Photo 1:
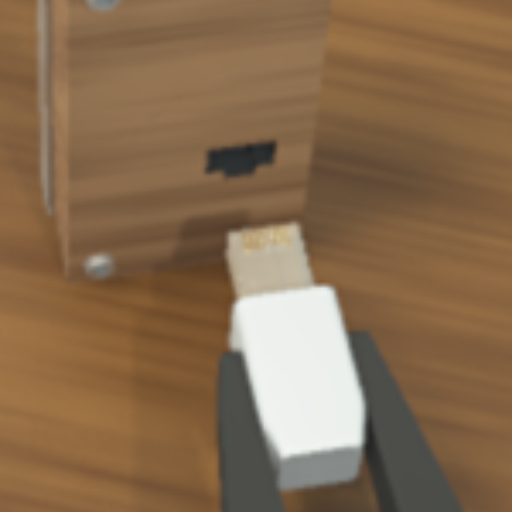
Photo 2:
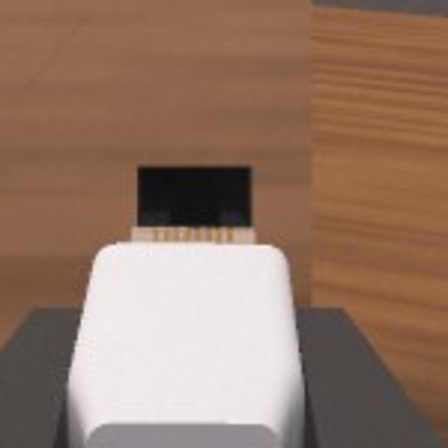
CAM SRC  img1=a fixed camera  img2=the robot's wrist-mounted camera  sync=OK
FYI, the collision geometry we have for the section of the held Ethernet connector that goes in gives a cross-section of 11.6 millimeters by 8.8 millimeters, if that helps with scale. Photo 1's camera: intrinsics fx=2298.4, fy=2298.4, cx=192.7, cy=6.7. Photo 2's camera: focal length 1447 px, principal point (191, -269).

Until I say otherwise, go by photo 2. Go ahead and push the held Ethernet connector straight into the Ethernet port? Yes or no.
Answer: Yes. It's lined up and straight, so push it straight in.
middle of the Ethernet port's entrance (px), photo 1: (240, 157)
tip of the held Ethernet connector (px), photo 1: (261, 238)
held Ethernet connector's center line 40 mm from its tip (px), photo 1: (315, 449)
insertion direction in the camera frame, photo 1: [-0.20, -0.76, 0.62]
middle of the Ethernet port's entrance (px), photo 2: (194, 199)
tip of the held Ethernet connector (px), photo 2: (193, 261)
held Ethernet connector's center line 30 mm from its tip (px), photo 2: (187, 413)
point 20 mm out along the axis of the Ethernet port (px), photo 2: (193, 272)
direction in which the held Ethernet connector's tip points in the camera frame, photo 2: [0.02, -0.01, 1.00]
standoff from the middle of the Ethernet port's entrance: 17 mm
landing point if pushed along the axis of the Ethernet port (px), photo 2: (194, 201)
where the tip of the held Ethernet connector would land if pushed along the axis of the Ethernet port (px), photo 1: (240, 157)

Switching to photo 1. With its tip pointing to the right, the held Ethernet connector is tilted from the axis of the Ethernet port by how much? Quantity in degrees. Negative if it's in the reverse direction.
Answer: 0
